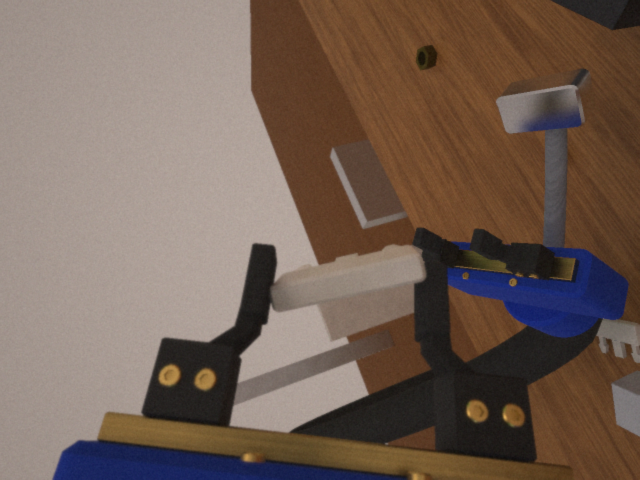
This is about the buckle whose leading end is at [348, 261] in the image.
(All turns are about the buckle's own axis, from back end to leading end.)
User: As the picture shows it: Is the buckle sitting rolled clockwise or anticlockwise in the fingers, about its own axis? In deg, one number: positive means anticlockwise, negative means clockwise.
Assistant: 20
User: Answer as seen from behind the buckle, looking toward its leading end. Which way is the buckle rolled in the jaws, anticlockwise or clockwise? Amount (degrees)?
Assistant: anticlockwise, 20°
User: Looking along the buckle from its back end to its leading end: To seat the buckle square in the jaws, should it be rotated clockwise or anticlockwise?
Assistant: clockwise
